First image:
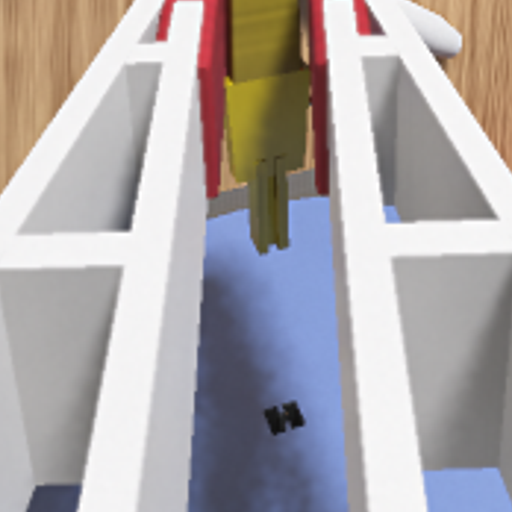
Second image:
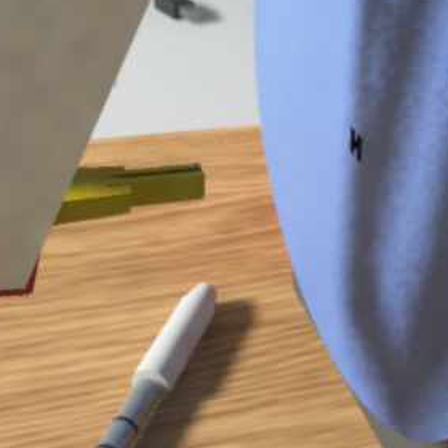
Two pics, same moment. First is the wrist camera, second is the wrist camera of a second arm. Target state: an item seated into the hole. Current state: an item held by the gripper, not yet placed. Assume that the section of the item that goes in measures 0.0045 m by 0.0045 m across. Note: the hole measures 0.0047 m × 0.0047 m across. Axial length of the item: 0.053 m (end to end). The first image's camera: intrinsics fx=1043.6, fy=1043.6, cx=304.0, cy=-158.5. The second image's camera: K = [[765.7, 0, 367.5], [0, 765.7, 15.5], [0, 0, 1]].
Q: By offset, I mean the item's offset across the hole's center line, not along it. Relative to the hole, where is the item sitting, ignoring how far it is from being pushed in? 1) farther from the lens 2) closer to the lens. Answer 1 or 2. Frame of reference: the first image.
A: 1

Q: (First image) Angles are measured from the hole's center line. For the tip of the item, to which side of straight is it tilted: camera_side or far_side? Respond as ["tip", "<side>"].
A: ["tip", "far_side"]

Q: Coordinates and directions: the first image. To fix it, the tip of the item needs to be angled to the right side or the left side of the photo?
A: It needs to be angled to the right side.
